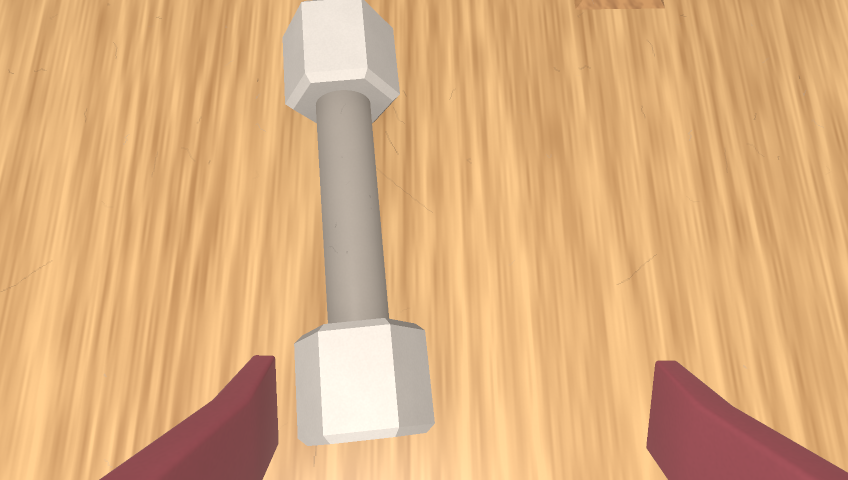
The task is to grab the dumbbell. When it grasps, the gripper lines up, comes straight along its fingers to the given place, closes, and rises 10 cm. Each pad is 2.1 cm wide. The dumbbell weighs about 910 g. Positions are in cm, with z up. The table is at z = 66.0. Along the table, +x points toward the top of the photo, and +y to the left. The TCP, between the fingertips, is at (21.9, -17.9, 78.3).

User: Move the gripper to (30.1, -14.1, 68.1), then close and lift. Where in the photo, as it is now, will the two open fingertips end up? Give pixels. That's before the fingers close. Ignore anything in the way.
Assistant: (256, 207) and (445, 209)

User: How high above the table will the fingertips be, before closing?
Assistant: 2.1 cm

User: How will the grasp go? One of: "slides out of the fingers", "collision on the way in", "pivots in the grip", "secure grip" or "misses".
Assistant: secure grip
